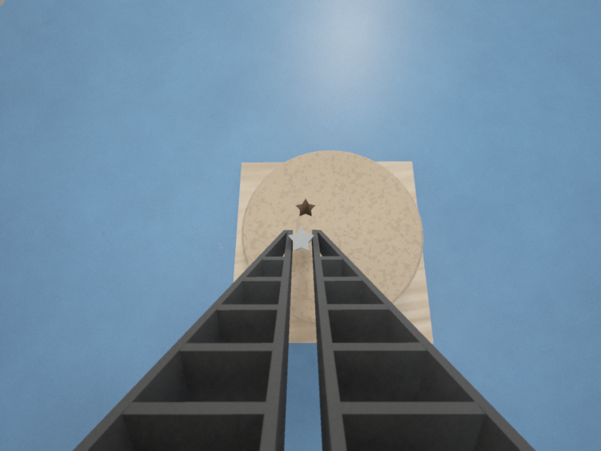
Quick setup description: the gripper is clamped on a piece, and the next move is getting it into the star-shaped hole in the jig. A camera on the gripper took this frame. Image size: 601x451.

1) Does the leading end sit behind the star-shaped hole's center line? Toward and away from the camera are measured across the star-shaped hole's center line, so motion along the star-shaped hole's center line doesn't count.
No
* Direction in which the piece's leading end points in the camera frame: [0.03, 0.07, 1.00]
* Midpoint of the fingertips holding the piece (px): (302, 237)
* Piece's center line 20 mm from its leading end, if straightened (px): (303, 230)
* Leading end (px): (303, 242)
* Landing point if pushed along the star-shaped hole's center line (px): (303, 243)
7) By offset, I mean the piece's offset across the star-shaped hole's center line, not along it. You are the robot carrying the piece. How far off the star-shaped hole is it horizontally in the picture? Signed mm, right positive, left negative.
-1 mm
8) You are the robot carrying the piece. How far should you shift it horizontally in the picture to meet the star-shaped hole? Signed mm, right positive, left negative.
+1 mm
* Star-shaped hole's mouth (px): (305, 208)
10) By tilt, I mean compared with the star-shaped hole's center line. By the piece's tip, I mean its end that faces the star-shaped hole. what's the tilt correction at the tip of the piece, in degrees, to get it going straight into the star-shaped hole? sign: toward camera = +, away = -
+14°
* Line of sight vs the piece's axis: 2°
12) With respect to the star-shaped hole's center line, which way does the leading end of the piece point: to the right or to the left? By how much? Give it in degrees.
1° right
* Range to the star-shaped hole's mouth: 17.1 cm
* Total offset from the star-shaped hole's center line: 19 mm
